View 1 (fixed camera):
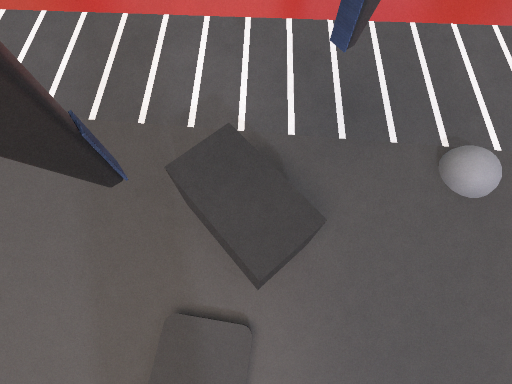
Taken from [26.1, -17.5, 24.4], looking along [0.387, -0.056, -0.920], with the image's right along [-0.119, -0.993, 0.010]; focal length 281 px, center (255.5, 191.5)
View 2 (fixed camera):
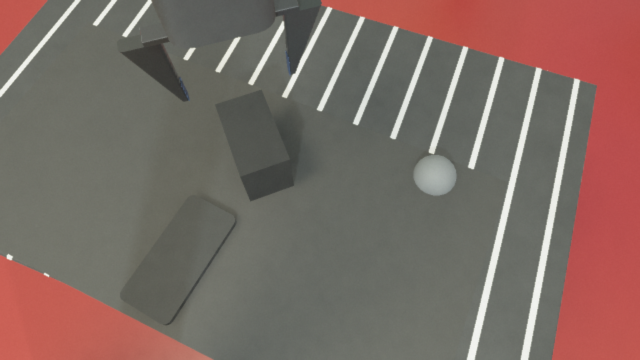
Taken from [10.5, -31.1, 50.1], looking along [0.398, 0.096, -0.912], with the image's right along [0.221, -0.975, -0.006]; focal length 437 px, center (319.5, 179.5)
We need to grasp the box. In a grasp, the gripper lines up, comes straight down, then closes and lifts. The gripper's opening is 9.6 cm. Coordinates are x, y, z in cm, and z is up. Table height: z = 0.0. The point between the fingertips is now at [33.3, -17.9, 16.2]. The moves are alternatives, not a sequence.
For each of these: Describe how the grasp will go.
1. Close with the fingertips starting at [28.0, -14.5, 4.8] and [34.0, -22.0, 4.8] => It's held firmly, and lifts cleanly.
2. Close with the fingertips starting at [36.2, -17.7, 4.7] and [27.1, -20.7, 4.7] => A finger hits the box on the way in.
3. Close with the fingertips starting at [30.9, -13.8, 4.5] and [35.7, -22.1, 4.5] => It's held firmly, and lifts cleanly.
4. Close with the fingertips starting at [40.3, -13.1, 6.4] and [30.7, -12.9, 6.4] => It slips out as the fingers close.
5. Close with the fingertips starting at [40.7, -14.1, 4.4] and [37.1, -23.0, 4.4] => A finger catches its edge, and pushes it aside.
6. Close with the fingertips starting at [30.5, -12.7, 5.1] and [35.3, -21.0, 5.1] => It's held firmly, and lifts cleanly.
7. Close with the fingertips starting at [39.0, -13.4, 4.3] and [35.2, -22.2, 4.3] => It slips out as the fingers close.
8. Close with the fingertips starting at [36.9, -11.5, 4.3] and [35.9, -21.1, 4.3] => It slips out as the fingers close.
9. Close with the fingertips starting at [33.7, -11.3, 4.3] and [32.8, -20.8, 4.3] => A finger hits the box on the way in.
